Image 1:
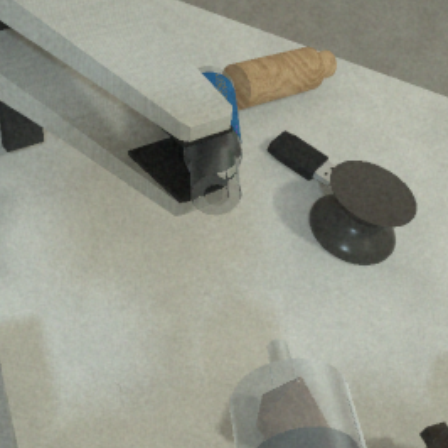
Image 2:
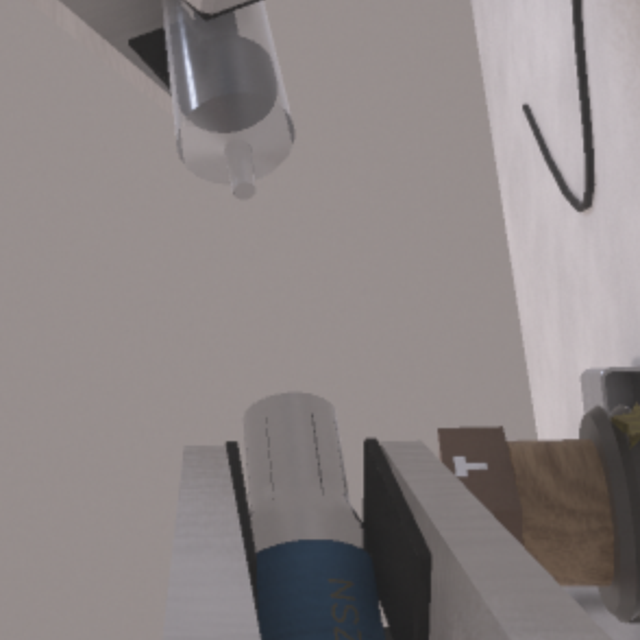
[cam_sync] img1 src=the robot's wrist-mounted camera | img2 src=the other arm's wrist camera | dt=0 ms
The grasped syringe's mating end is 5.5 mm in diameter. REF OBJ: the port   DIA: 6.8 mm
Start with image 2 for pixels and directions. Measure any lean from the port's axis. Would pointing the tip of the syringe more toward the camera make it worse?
Yes
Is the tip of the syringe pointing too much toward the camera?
Yes
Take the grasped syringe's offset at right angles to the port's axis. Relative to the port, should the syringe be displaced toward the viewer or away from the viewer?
Toward the viewer
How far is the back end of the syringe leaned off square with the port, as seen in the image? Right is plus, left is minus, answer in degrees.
-3°
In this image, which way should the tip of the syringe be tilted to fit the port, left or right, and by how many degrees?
Left, 3 degrees
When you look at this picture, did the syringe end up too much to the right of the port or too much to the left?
left
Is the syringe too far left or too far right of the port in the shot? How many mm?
Left, 3.4 mm
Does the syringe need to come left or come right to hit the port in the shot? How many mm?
Right, 3.4 mm
